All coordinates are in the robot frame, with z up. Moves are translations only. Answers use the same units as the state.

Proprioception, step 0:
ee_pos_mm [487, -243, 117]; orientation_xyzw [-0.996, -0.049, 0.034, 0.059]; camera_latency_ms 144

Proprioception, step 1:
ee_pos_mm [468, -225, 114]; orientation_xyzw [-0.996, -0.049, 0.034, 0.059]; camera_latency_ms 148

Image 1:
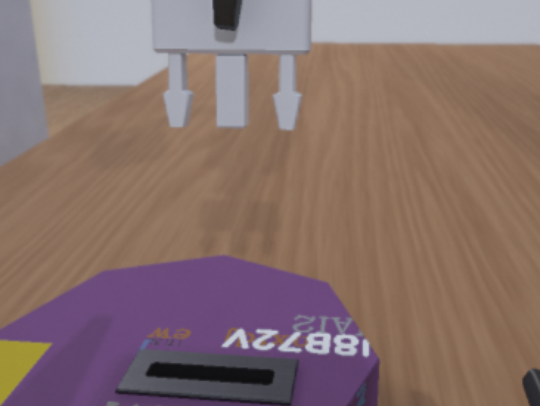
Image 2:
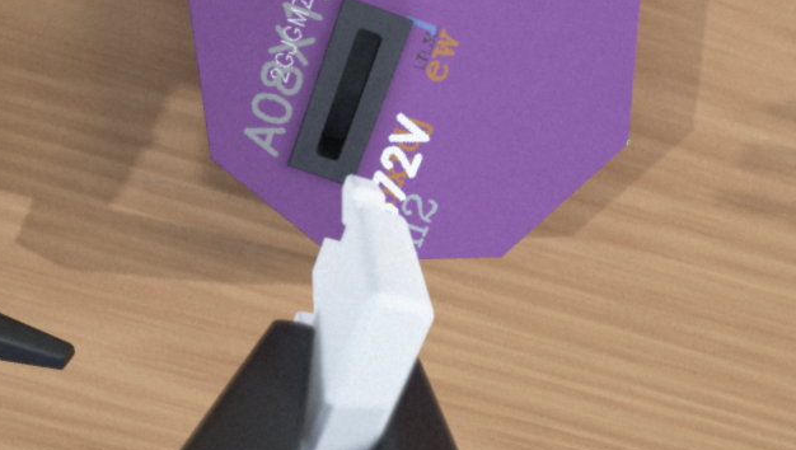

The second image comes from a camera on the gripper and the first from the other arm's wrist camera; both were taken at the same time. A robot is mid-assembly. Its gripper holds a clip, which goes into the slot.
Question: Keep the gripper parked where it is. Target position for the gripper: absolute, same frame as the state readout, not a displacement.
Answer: [468, -225, 114]
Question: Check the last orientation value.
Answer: [-0.996, -0.049, 0.034, 0.059]
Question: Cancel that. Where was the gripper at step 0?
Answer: [487, -243, 117]
